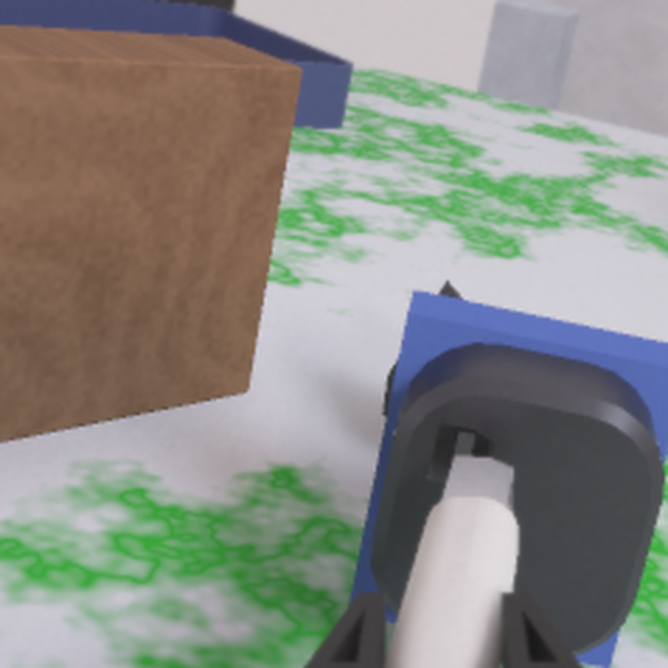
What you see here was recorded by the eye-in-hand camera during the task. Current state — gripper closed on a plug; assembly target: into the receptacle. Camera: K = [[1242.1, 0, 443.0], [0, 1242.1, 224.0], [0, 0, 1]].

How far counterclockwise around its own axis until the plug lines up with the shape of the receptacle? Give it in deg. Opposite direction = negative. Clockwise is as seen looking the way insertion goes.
-11.3

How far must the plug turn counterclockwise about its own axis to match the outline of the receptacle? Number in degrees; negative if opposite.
-11.3

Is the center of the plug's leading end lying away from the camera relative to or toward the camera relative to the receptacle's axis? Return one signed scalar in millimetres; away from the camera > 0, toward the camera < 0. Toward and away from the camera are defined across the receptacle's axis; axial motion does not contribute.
0.0

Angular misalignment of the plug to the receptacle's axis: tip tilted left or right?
Right

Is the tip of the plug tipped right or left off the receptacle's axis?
Right

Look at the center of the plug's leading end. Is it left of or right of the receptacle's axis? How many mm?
3.1 mm right

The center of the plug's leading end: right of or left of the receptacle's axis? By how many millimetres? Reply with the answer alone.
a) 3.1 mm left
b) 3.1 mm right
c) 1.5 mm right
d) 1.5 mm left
b

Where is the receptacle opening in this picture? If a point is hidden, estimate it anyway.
(462,457)

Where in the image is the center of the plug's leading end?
(484,485)

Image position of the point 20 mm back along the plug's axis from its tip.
(464,572)

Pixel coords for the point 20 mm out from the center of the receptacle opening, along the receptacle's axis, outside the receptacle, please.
(453,532)

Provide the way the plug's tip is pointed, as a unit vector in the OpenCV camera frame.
[0.14, -0.28, 0.95]

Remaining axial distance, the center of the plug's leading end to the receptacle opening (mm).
7.2 mm

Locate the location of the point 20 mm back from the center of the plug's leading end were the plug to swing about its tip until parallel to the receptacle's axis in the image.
(477,568)

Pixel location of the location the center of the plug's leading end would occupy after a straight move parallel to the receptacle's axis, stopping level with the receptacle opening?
(485,460)
